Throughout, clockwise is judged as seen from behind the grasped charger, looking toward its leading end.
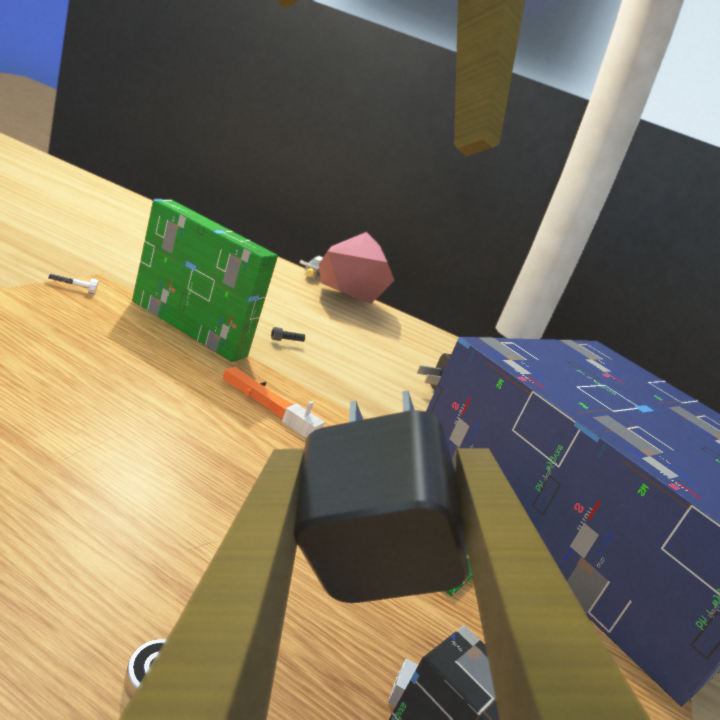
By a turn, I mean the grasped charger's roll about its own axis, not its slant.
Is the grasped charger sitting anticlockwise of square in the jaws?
yes
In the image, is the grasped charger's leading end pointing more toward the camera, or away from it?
away
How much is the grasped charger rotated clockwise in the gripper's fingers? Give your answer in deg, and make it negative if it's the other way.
-15
